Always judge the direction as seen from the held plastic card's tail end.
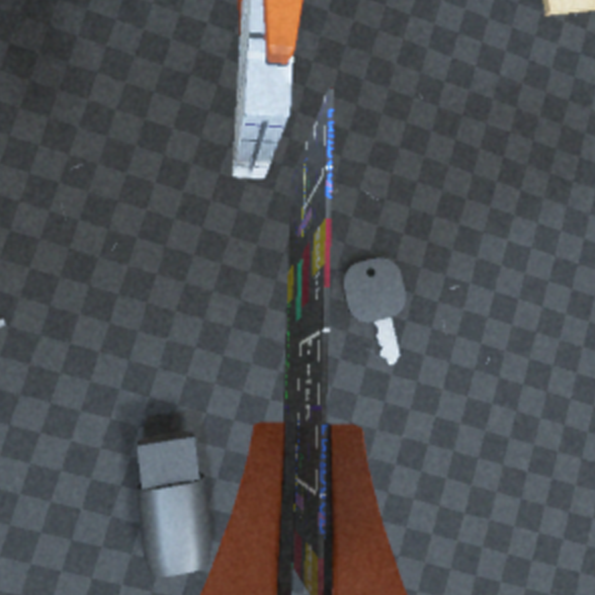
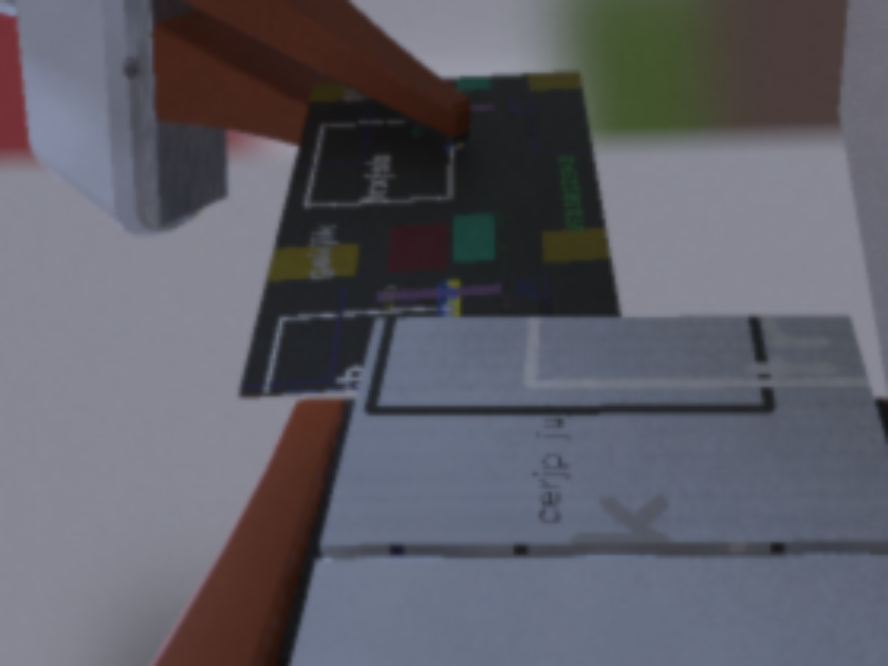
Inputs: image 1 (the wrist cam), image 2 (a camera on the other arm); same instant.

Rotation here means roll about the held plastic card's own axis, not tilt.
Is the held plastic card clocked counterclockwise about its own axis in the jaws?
No
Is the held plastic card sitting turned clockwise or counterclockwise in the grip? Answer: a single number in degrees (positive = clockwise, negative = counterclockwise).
8
